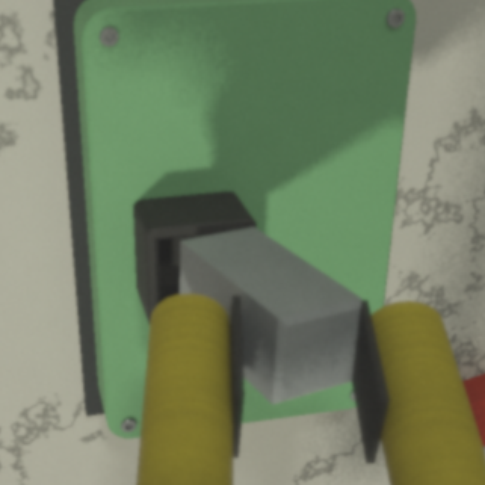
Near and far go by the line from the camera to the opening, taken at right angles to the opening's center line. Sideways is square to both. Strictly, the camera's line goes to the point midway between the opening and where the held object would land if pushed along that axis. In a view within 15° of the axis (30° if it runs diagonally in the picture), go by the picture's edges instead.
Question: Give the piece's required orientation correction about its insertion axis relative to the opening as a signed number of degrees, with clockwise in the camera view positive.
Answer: -2°
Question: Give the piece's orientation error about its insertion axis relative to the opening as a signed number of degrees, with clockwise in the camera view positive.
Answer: 2°
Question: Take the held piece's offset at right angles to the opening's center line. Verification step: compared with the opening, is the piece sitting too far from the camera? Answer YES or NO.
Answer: NO
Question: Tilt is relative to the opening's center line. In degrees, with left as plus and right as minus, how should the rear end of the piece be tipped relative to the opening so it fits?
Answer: +14°
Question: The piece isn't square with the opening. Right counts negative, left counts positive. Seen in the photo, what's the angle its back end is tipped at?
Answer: -14°
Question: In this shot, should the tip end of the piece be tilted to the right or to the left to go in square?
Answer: It should be tilted to the right.
